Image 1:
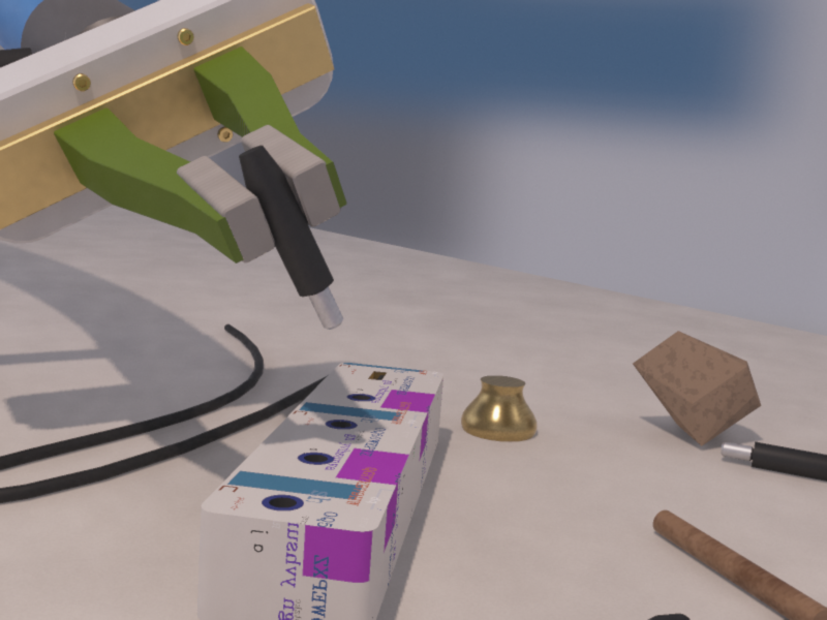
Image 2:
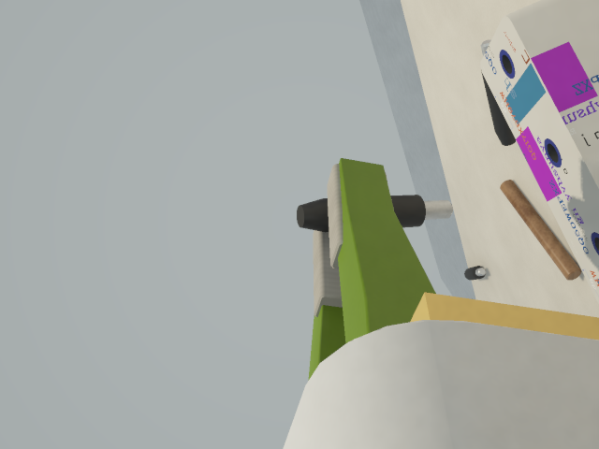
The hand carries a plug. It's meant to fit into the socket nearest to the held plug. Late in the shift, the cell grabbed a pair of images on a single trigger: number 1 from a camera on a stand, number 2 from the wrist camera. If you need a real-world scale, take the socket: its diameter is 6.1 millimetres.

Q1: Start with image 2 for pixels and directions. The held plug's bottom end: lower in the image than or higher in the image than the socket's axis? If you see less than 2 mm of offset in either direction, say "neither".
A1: lower
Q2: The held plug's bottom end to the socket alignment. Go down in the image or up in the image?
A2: up
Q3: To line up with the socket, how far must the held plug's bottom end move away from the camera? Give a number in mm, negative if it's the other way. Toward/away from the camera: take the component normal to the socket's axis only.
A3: -2
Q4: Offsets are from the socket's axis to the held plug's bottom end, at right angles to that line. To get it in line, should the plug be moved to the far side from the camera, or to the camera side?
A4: To the camera side, 2 mm.
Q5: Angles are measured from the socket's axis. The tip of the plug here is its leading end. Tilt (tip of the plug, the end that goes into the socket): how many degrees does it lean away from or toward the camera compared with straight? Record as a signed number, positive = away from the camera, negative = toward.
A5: 24°
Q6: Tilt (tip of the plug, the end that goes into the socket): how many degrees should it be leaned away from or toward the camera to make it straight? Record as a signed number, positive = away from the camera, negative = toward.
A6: -24°
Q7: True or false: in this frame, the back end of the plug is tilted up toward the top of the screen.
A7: True
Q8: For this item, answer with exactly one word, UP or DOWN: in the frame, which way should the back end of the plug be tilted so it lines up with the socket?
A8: DOWN
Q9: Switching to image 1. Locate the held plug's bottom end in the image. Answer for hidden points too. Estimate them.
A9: (334, 325)
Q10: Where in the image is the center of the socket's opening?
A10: (315, 458)
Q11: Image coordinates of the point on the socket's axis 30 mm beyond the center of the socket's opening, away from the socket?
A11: (322, 342)
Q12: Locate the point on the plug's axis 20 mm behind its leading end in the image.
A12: (300, 254)
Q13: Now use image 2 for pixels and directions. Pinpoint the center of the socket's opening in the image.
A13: (552, 153)
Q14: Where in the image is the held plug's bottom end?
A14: (449, 209)
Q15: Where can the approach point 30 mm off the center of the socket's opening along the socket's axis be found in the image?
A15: (458, 193)
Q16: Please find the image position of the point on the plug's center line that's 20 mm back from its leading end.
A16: (389, 212)
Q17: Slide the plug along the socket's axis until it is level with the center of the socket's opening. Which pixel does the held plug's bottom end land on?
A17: (555, 163)
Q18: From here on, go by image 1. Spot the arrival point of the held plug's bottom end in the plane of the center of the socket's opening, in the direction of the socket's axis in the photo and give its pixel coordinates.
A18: (326, 455)
